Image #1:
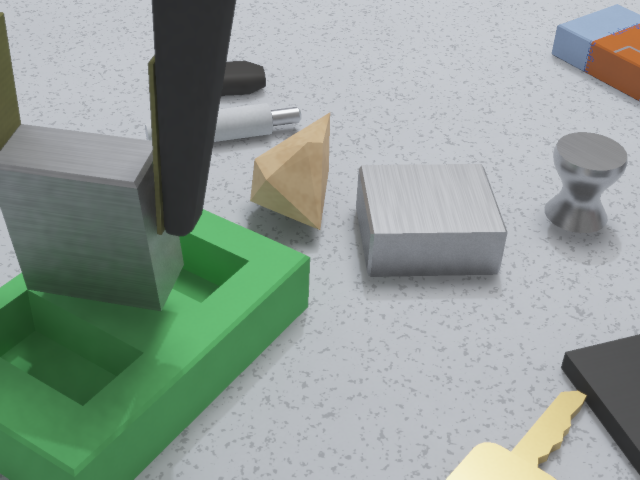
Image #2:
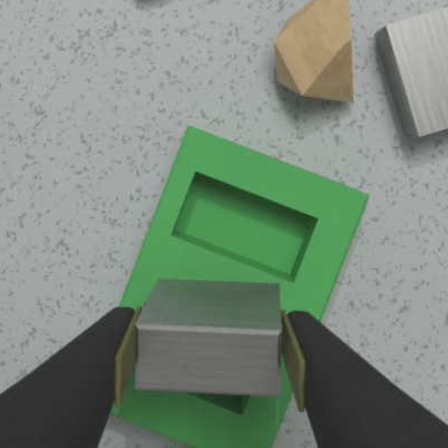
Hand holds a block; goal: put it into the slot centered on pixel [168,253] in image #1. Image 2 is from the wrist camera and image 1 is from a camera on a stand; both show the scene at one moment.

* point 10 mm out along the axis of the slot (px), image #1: [165, 222]
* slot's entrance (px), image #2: [244, 227]
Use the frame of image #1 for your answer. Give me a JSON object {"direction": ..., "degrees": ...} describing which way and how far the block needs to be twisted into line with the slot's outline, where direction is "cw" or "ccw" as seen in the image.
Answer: {"direction": "cw", "degrees": 19.9}
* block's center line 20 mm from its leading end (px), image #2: [212, 333]
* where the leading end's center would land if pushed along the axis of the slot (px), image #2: [218, 301]
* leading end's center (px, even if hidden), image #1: [107, 279]
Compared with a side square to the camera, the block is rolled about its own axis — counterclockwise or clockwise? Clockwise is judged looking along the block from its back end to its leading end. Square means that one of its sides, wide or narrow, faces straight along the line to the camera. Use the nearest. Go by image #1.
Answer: clockwise
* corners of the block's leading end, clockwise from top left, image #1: [57, 250], [179, 269], [159, 310], [33, 290]
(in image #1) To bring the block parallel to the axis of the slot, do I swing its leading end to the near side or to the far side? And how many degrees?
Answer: 3.8 degrees to the near side
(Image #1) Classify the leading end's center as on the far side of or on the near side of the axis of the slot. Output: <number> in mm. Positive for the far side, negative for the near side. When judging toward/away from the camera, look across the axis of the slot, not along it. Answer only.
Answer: -16.4
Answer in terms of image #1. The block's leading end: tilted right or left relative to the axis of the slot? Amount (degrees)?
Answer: 4.5 degrees right
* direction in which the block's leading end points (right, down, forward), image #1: [0.02, 0.73, 0.68]
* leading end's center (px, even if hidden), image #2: [218, 307]
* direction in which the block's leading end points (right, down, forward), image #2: [0.09, -0.10, 0.99]
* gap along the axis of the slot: 7.3 mm
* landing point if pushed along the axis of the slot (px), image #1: [110, 302]
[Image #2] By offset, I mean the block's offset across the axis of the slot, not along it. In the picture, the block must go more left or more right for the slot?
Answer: More right
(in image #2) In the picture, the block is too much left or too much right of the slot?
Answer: Too much left
